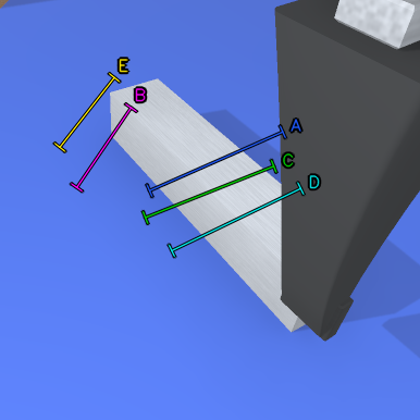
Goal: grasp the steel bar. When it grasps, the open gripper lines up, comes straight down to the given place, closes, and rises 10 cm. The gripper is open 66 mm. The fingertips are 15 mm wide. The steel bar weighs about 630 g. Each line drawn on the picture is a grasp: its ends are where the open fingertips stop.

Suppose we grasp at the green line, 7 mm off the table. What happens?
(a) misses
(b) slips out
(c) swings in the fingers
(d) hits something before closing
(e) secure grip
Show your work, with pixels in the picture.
Open fingertips: (145, 217) and (273, 166)
Way in: clear.
The fingers overlap it by 16 mm from their tips.
Width at the pads: 25 mm
Once gripped, the pads press on it head-on.
Weight: about 630 g
Center of mass: (213, 184), 1 mm horizontally from the middle of where it's gripped
The pads can hold that.
Answer: e
